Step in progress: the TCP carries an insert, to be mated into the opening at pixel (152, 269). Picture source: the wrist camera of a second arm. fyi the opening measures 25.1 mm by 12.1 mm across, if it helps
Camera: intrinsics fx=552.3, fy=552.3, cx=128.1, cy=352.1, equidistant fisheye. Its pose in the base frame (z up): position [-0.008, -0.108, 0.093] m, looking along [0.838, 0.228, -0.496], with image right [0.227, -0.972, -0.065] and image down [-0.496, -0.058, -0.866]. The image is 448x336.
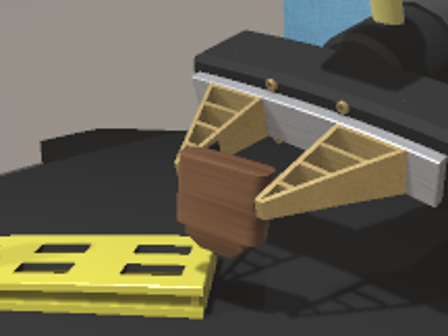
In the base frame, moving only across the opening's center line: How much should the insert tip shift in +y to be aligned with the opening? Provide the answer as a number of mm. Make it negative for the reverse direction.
27.2

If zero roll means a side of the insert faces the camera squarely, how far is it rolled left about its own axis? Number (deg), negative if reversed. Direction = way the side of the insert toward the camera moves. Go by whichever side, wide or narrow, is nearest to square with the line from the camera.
28

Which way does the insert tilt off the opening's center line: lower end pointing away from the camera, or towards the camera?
away

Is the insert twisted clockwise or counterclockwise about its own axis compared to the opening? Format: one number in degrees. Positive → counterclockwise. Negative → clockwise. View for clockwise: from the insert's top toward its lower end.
-25

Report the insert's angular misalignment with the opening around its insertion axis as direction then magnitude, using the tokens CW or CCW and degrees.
CW 25

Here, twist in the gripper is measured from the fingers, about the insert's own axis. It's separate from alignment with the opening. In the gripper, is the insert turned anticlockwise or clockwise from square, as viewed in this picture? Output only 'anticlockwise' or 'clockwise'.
anticlockwise

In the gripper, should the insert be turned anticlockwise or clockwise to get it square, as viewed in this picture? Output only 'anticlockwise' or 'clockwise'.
clockwise

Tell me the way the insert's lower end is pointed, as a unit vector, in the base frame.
[0.17, 0.09, -0.98]

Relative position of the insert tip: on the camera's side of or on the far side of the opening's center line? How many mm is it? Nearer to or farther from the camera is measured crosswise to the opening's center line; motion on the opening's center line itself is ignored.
Can't tell exactly from this view: somewhere between 16.0 mm to the camera's side and 6.0 mm to the camera's side. A closer look or another angle would help.

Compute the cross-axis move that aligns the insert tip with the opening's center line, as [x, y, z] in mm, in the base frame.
[7.9, 27.2, 0.0]
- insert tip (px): [218, 249]
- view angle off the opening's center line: 69°
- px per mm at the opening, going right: 2.5
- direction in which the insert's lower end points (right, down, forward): [0.01, 0.76, 0.65]
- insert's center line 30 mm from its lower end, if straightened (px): [218, 170]
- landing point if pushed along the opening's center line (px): [218, 279]
